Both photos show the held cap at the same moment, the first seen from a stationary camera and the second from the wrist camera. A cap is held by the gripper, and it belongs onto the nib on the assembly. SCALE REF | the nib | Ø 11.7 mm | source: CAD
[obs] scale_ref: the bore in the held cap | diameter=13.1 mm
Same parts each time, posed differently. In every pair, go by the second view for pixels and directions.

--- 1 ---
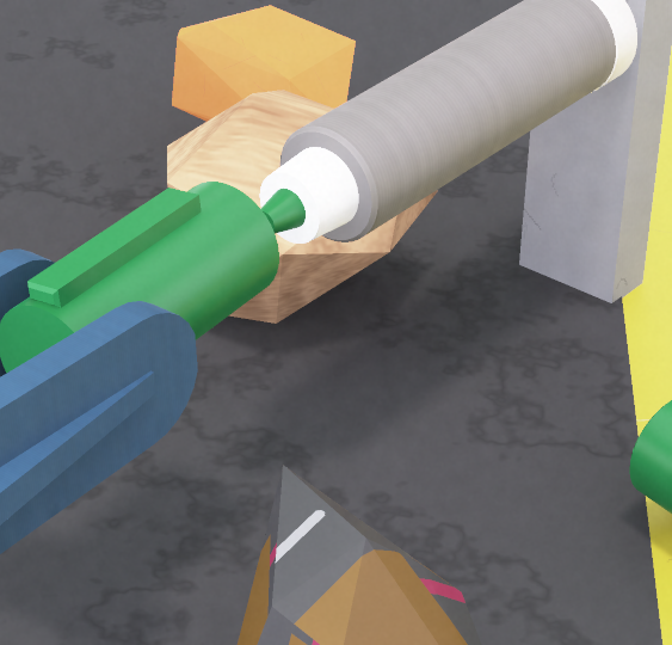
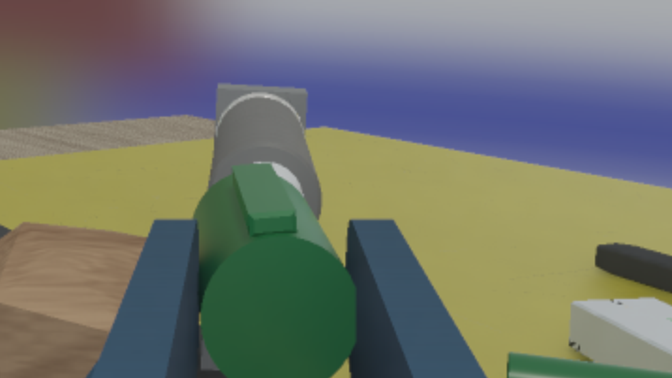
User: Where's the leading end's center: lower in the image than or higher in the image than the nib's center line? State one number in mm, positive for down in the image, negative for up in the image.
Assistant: 0.6
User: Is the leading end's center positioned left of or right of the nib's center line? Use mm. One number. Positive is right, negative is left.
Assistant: -1.9
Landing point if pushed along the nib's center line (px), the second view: (252, 223)

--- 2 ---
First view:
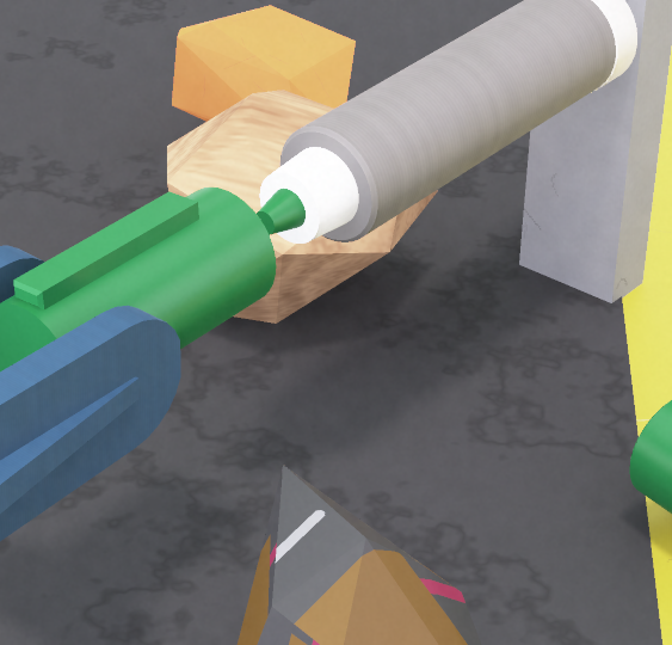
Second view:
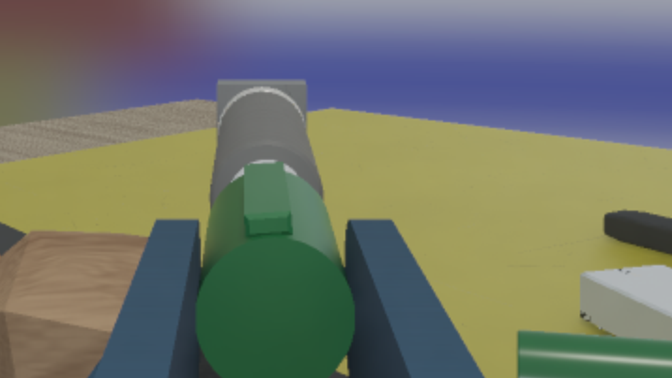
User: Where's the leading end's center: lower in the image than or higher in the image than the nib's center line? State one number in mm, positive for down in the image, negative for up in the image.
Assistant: 0.0
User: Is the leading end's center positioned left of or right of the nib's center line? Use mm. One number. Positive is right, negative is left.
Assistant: 0.0
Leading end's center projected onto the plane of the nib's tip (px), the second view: (268, 218)

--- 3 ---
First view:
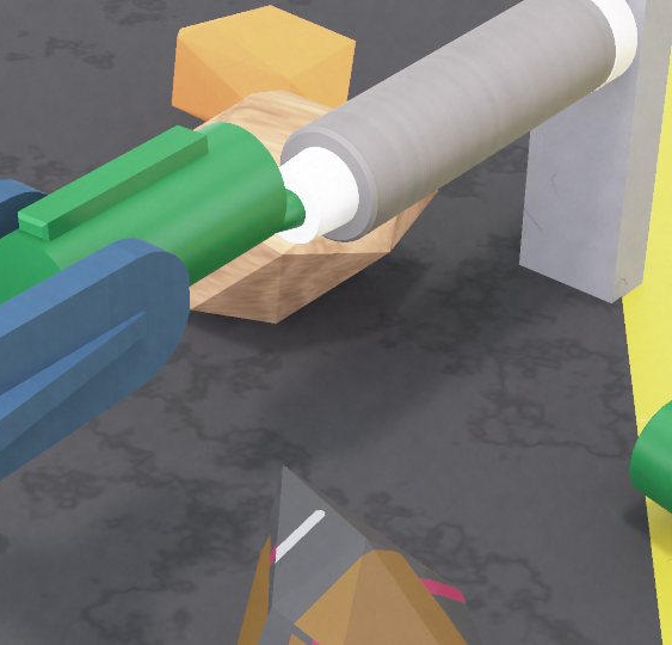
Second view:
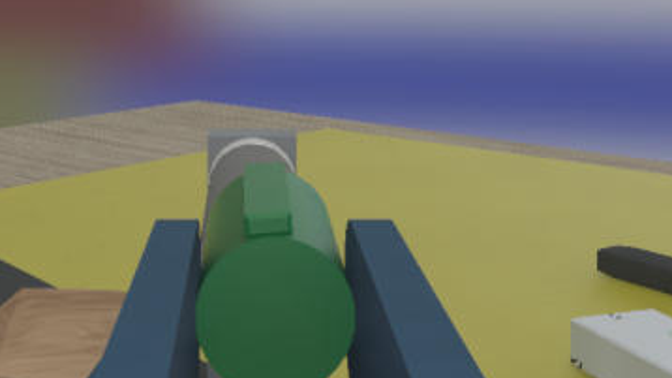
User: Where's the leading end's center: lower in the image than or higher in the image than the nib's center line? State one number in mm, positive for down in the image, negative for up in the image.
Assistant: -10.5
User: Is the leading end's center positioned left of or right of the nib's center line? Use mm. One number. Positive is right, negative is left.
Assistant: 2.0
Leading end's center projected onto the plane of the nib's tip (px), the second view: (268, 217)
